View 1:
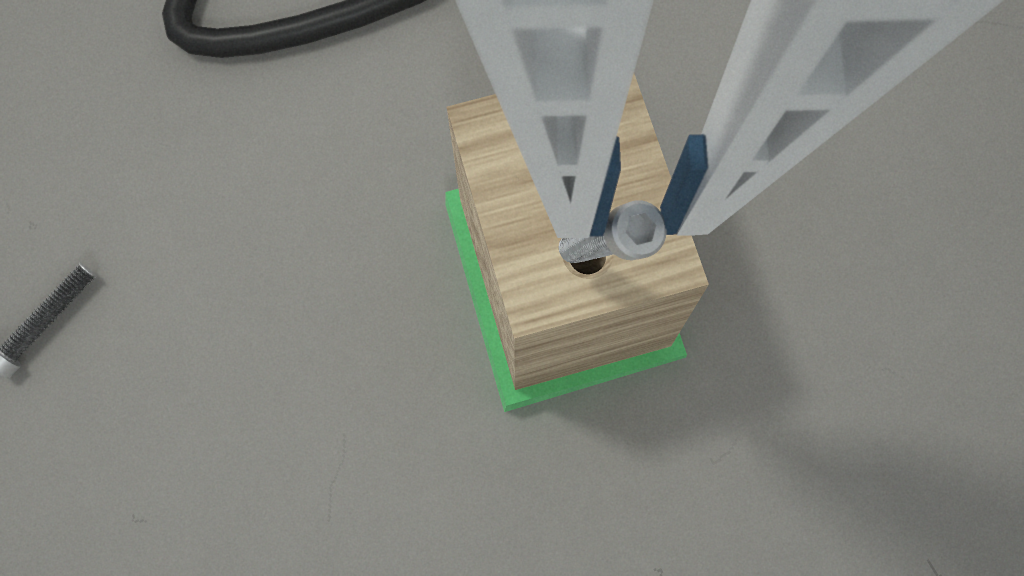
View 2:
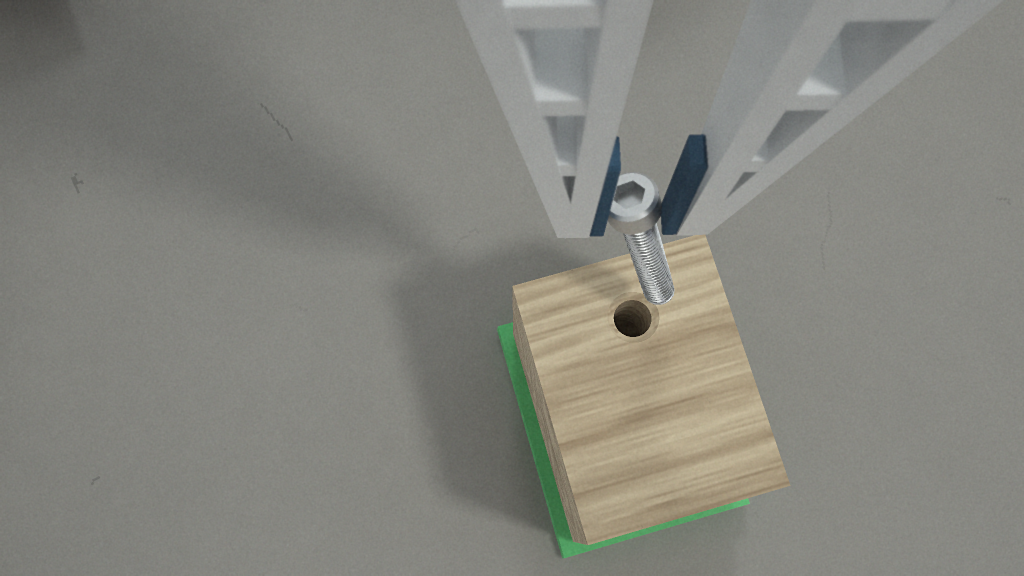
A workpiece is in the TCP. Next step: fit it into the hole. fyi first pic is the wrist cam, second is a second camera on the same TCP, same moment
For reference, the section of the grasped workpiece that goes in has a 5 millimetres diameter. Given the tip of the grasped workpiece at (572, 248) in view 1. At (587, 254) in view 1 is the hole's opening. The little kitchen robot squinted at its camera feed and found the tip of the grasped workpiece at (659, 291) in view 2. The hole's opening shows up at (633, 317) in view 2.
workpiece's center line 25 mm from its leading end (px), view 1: (627, 232)
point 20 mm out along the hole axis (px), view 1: (596, 212)
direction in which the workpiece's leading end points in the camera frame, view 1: [-0.25, 0.05, 0.97]
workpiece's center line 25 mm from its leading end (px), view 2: (635, 213)
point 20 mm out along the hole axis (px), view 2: (648, 290)
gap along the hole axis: 0.0096 m
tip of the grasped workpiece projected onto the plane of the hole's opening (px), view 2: (651, 304)
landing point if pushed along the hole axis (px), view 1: (569, 266)

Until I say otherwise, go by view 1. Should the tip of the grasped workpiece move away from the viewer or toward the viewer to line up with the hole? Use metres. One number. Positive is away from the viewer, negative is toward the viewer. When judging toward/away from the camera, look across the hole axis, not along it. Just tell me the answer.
+0.0027

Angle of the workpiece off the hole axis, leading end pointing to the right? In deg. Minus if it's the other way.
-17

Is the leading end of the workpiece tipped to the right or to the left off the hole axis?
left

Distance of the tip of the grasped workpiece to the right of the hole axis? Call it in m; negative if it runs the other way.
-0.0027

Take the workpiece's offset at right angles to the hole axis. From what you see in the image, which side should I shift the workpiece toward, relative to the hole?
The right

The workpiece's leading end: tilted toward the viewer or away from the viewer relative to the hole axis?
away

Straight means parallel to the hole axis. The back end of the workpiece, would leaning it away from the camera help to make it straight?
Yes
